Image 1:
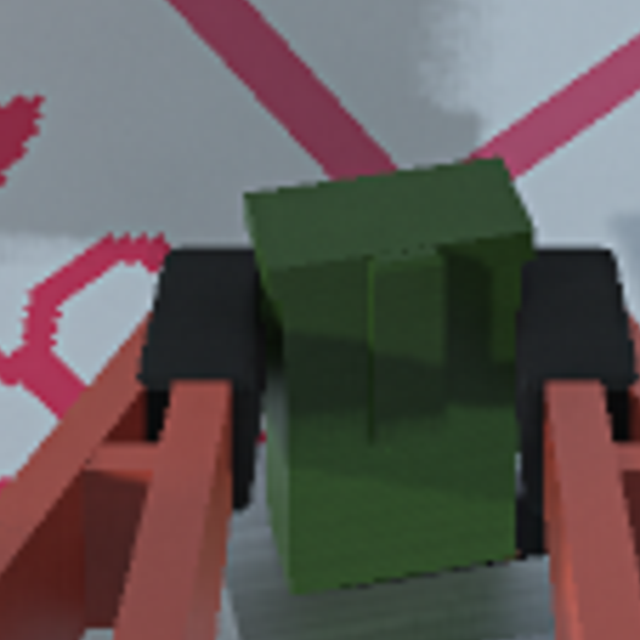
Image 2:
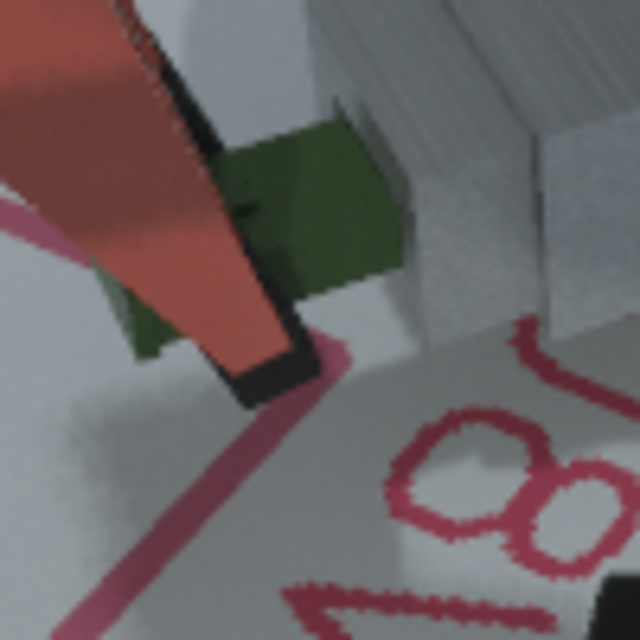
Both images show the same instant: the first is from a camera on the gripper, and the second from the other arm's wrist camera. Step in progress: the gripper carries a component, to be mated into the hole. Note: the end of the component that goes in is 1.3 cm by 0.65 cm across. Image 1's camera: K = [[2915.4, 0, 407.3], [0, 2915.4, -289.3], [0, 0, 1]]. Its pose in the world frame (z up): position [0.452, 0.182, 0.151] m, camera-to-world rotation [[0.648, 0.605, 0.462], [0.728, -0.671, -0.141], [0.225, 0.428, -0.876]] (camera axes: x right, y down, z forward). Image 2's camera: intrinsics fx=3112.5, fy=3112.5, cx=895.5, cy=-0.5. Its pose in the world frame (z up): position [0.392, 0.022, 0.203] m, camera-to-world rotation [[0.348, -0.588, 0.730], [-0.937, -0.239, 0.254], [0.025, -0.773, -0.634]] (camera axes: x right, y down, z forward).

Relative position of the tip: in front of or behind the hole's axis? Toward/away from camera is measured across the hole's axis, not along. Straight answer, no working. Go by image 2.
in front
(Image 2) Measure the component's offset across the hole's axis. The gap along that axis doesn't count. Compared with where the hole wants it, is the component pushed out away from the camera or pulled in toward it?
Pulled in
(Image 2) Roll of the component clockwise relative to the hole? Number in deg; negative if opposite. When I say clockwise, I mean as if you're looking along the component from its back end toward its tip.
-1
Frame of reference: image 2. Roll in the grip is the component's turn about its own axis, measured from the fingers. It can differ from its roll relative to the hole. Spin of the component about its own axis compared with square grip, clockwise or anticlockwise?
anticlockwise
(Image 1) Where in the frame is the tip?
x=390, y=541
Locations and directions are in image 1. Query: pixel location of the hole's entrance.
x=439, y=527
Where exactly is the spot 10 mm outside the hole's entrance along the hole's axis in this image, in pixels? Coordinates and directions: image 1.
x=439, y=389
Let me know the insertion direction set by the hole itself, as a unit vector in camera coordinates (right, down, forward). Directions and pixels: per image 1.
[0.00, 0.90, 0.44]
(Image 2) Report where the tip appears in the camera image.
x=375, y=189
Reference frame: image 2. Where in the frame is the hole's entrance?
x=365, y=172
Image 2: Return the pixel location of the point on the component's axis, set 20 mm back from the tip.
x=142, y=263
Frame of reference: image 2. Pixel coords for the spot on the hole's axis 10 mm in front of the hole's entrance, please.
x=251, y=209
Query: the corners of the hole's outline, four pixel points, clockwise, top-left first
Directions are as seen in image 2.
x=332, y=92, x=390, y=191, x=397, y=254, x=340, y=155
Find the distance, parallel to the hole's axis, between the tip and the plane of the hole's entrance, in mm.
0.1 mm
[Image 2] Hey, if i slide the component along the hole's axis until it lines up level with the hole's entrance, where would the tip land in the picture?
x=377, y=189
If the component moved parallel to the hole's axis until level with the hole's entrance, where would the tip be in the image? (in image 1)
x=390, y=543
